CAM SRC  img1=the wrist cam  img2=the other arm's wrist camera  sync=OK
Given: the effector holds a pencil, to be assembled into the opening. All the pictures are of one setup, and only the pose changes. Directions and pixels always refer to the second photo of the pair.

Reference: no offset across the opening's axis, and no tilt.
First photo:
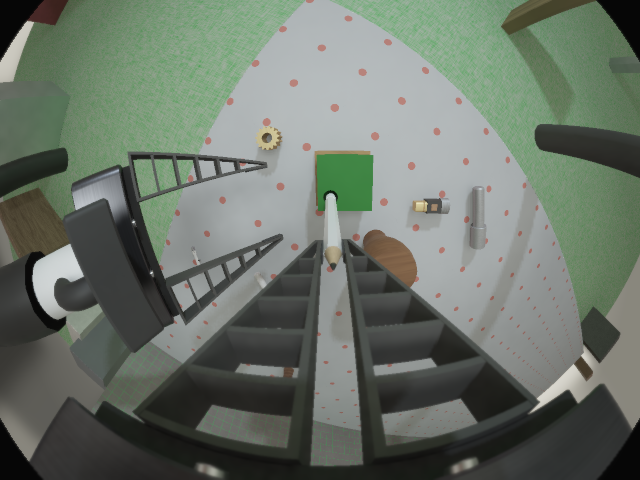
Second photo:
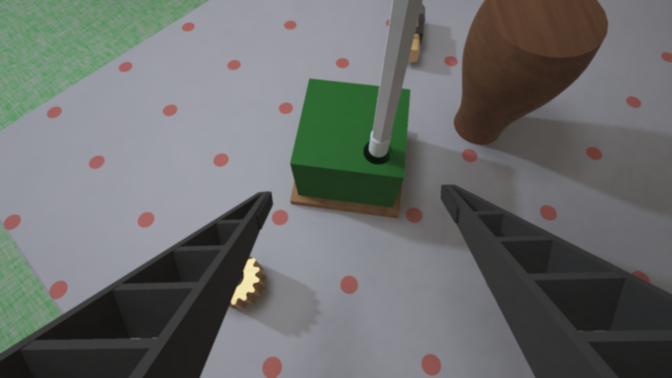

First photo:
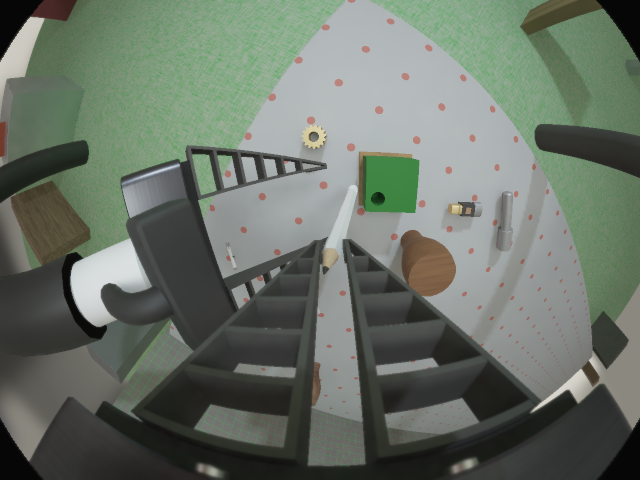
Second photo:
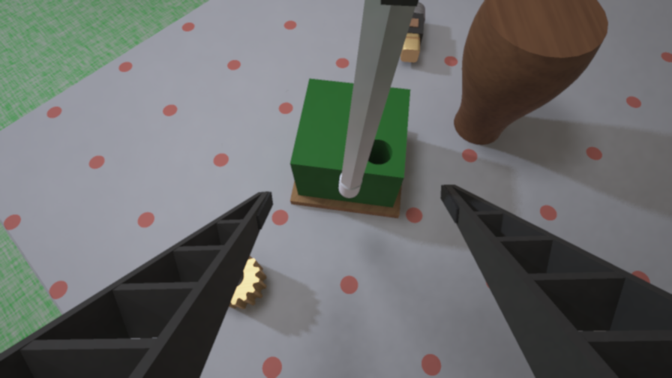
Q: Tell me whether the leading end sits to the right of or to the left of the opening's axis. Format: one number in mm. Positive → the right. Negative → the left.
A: -11.4

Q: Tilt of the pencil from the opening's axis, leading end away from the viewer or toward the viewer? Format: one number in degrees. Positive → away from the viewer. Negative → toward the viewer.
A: 7

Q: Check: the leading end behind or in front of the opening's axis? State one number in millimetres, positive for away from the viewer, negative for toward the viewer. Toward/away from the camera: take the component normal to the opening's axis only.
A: -27.0

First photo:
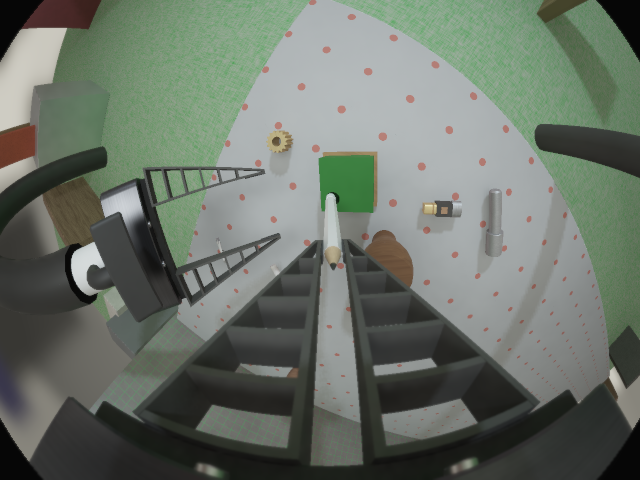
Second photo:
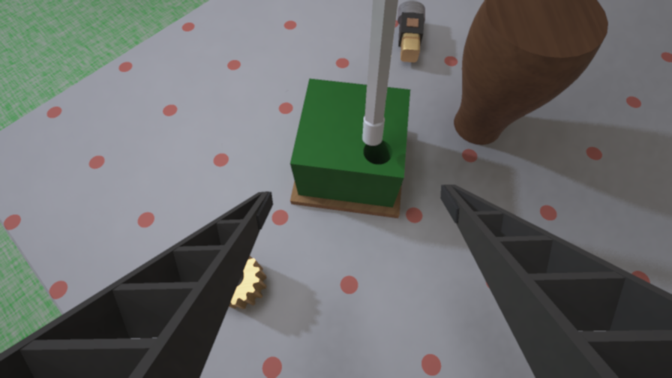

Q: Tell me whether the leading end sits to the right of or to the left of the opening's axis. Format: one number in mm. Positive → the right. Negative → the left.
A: -3.8

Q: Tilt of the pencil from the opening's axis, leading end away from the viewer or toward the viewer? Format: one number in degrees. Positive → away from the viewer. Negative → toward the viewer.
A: -11

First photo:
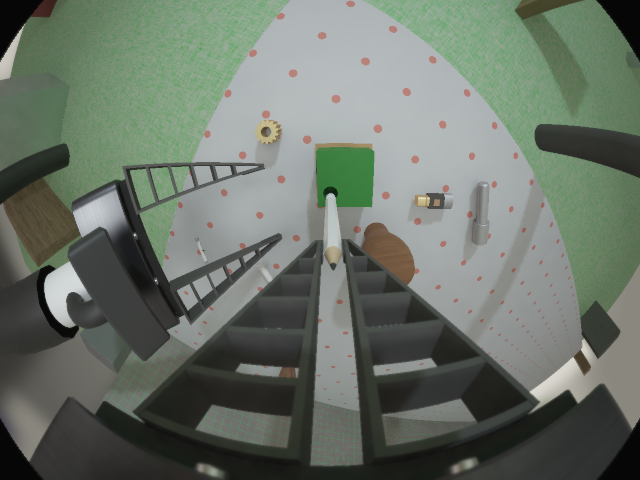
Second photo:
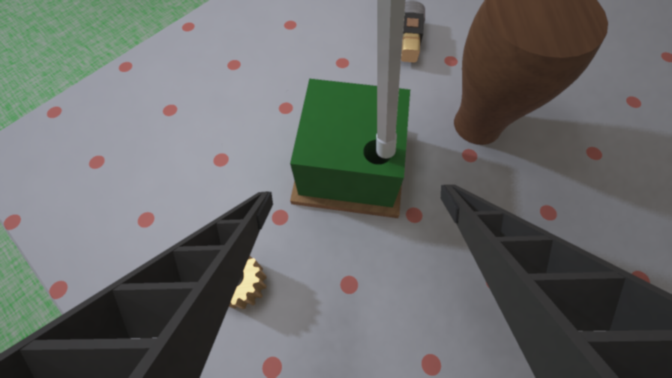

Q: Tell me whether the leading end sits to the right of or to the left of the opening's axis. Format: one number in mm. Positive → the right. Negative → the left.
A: 4.0

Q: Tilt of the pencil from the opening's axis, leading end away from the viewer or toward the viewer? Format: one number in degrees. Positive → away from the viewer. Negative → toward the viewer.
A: -1

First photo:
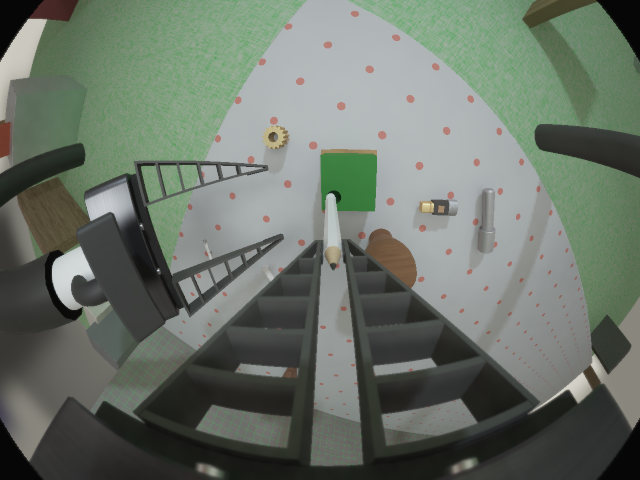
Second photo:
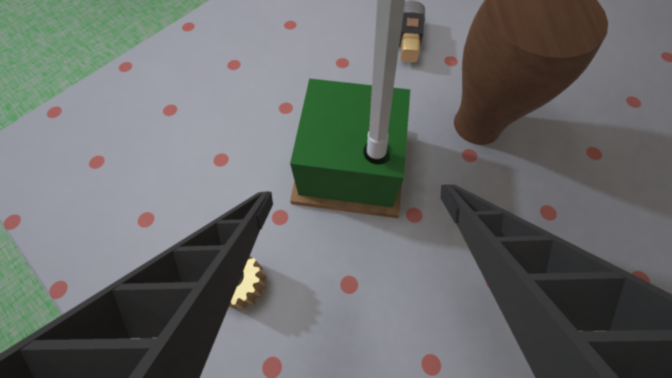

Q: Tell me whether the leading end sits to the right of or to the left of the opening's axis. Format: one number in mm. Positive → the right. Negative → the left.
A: -0.6

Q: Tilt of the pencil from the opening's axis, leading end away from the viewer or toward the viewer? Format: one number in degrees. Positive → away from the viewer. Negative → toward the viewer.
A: -5

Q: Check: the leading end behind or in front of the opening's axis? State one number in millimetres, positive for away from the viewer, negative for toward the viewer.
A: -3.1
